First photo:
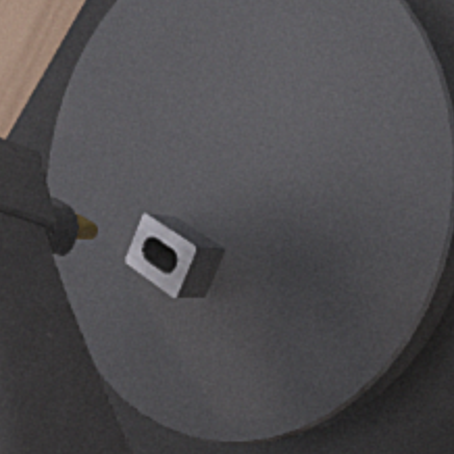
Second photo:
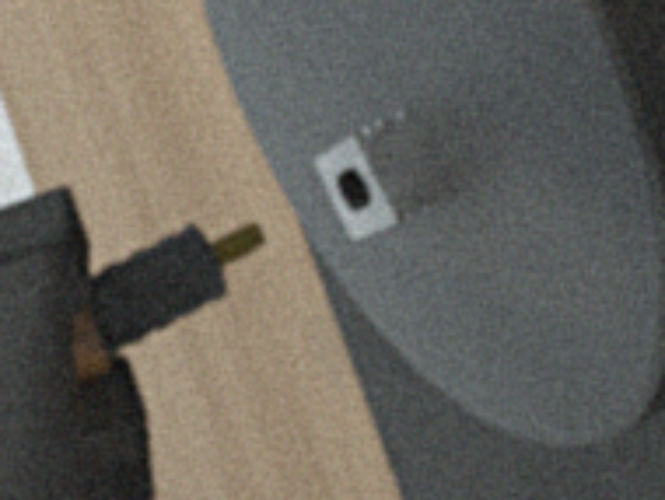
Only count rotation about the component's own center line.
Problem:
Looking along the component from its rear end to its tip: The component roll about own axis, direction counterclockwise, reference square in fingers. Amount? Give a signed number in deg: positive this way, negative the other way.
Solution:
+27
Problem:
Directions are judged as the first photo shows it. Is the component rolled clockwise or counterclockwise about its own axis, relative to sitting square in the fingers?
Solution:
counterclockwise
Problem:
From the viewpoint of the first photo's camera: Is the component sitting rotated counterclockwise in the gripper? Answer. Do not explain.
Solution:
yes
